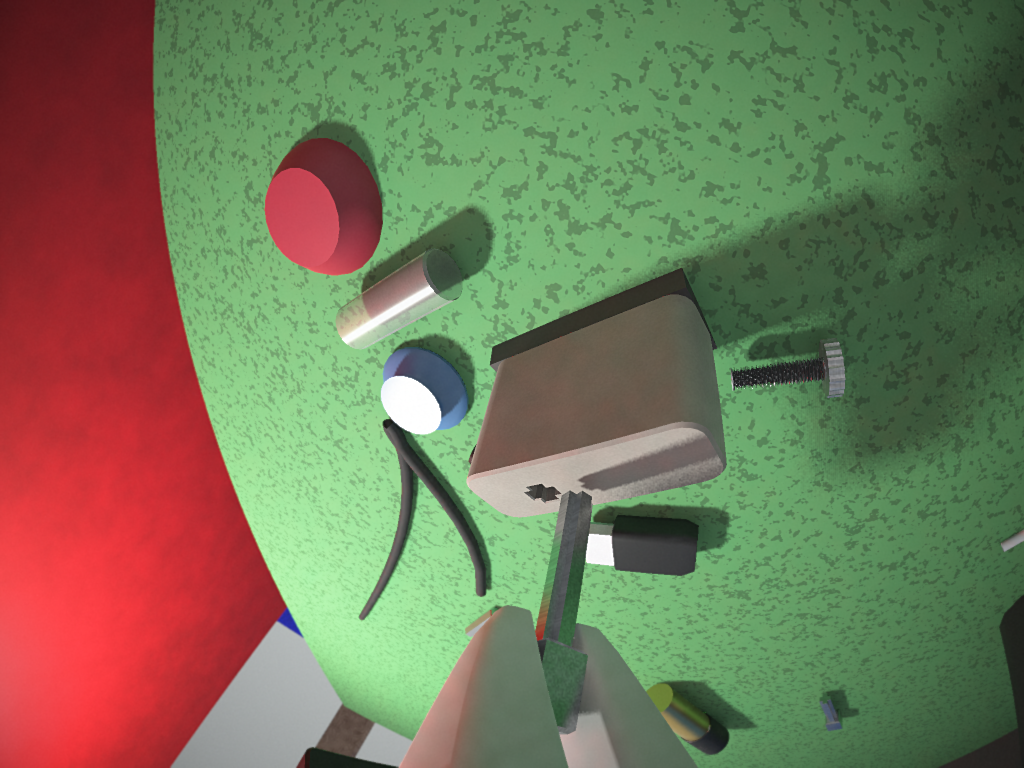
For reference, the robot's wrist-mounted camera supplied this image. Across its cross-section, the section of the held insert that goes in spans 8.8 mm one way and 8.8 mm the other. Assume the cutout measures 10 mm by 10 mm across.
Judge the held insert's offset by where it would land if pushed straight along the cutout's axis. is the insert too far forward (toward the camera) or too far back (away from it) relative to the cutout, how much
too far forward, 7.2 mm

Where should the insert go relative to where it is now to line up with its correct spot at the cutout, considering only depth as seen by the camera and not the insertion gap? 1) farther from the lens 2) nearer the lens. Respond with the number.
1

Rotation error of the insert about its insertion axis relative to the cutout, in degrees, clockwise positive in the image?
-20.3

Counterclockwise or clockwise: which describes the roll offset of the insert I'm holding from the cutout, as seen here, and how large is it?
Counterclockwise, 20.3°.

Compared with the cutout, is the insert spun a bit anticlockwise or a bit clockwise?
anticlockwise

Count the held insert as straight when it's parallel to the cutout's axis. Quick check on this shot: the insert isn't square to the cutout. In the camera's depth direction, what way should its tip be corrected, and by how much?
Toward the camera, 8.5°

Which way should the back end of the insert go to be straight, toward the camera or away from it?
Away from the camera, by 8.5°.

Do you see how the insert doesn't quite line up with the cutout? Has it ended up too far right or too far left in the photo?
It's ended up too far right.

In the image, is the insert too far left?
No
